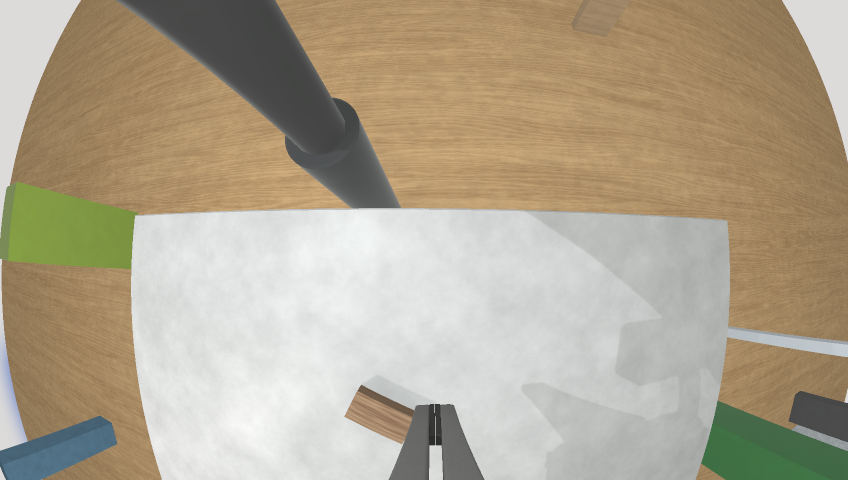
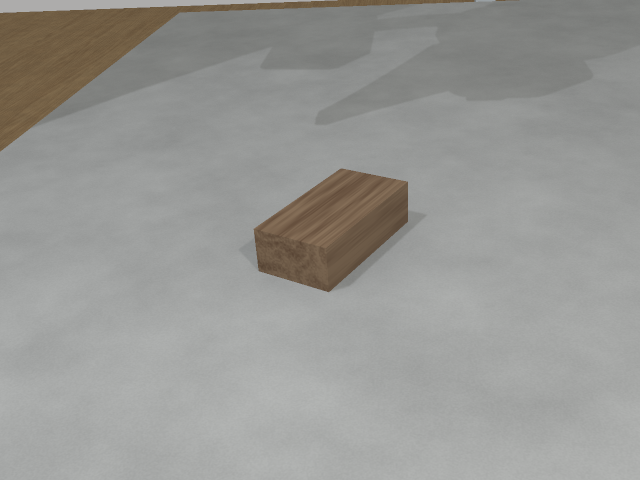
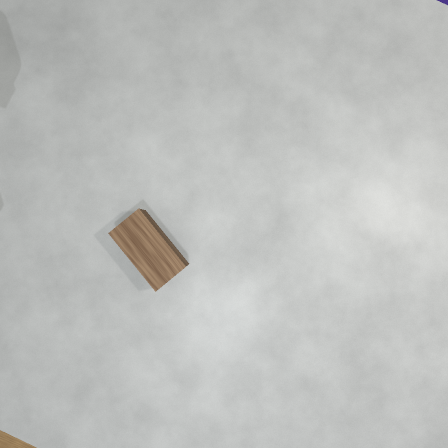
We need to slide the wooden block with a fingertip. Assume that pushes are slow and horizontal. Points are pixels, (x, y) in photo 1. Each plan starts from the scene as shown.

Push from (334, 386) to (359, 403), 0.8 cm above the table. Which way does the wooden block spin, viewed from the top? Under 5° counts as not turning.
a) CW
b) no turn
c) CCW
b

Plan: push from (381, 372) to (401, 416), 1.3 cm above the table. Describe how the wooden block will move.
It slides, and turns clockwise by about 25° (seen from above).

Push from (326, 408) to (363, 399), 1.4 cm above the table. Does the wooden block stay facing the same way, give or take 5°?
No.

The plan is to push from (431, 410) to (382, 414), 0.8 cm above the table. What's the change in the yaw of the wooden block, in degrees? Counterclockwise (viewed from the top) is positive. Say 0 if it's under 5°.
-23

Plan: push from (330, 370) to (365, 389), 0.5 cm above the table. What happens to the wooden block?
It slides, and turns clockwise by about 10° (seen from above).

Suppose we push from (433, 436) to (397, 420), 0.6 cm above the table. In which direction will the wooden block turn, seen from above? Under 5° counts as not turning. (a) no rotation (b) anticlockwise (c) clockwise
a

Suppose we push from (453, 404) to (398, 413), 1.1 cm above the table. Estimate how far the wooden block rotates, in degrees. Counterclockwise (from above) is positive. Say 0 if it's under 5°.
-18

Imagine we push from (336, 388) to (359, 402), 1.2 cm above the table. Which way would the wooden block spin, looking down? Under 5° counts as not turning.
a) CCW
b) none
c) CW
b

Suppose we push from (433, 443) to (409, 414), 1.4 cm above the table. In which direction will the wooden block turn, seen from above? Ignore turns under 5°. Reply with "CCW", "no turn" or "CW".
CCW

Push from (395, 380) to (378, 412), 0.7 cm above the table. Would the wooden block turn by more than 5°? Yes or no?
Yes

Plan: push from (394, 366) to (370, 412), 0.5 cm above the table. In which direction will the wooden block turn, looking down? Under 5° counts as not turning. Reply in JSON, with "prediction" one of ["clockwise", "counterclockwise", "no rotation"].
{"prediction": "counterclockwise"}

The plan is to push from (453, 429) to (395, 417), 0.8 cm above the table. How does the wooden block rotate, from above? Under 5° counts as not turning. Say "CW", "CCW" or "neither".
neither

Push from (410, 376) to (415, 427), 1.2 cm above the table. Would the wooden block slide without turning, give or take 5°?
No
